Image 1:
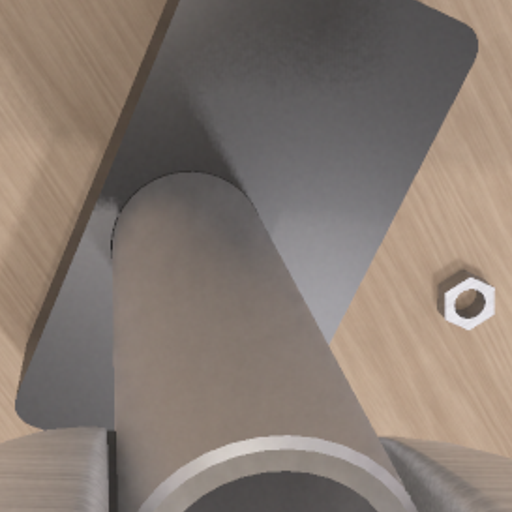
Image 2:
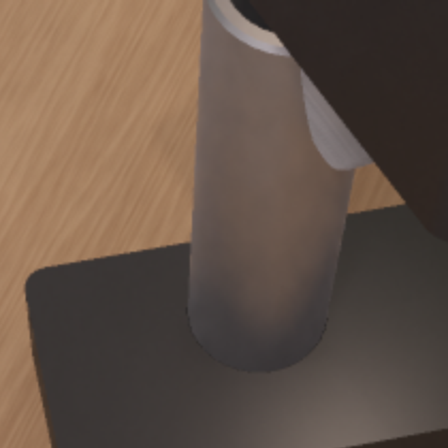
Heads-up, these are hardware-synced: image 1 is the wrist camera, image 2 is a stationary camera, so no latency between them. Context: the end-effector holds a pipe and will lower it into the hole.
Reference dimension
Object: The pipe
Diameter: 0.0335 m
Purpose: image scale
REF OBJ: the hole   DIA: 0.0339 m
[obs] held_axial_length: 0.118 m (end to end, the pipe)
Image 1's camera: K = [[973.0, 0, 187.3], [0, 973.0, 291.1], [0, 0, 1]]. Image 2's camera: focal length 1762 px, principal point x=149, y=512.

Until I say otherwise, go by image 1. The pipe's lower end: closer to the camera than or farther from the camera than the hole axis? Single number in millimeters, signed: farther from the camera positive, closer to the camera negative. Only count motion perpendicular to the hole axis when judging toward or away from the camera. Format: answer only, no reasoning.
0.1
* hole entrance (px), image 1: x=188, y=246
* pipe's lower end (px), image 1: x=188, y=246
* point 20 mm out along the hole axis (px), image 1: x=195, y=276
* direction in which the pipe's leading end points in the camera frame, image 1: [-0.08, -0.34, 0.94]
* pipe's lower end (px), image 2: x=257, y=310
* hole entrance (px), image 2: x=257, y=310
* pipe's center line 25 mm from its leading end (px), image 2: x=263, y=254
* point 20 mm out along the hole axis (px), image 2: x=262, y=266
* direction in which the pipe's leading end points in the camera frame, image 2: [0.00, 0.40, 0.92]
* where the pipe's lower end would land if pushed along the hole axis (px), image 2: x=257, y=311
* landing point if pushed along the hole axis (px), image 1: x=188, y=246
